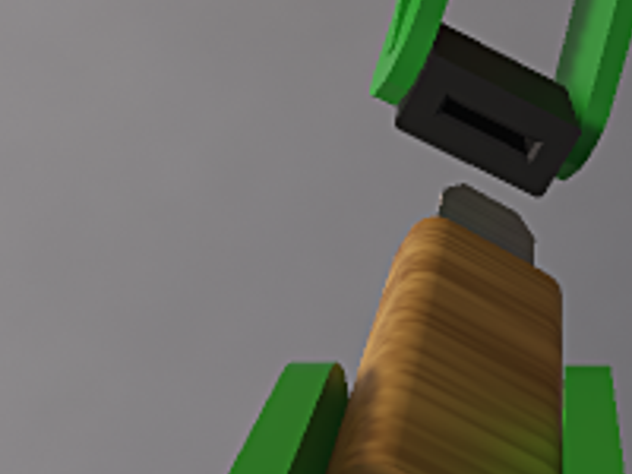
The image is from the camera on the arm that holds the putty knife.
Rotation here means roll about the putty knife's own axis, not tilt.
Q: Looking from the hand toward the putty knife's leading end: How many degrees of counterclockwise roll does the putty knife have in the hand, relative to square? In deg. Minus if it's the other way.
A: -30
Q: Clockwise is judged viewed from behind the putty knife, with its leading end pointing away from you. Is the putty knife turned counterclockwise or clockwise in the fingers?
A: Clockwise
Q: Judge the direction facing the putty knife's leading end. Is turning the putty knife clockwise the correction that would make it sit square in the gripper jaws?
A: Yes
